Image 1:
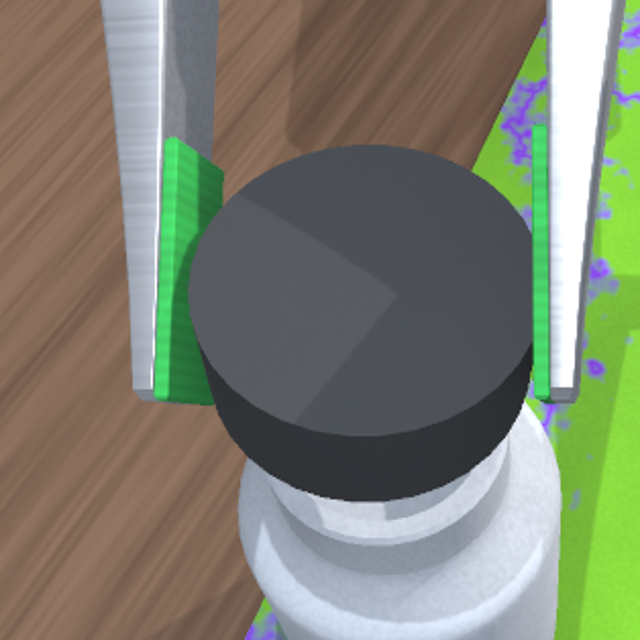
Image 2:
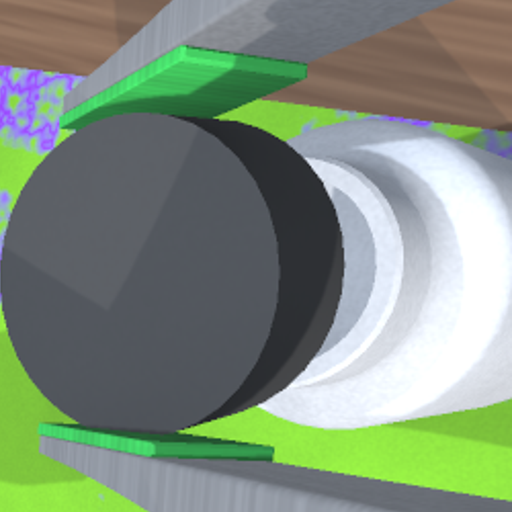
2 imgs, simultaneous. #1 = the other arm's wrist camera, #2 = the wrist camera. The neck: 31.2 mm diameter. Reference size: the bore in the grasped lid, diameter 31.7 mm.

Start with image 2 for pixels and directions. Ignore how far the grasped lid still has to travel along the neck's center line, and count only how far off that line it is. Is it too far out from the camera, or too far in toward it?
Too far out from the camera, 1.0 mm.
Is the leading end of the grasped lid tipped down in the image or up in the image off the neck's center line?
Up
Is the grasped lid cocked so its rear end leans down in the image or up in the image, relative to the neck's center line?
Down
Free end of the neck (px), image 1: (383, 425)
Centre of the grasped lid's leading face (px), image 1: (371, 354)
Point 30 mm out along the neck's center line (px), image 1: (352, 286)
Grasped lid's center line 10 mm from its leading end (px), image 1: (368, 304)
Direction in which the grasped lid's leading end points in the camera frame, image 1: [-0.03, 0.58, 0.82]
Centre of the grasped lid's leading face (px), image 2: (192, 273)
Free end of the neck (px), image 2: (273, 273)
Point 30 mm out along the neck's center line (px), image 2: (146, 263)
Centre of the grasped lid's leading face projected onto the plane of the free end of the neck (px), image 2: (265, 278)
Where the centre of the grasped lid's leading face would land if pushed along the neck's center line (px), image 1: (388, 433)
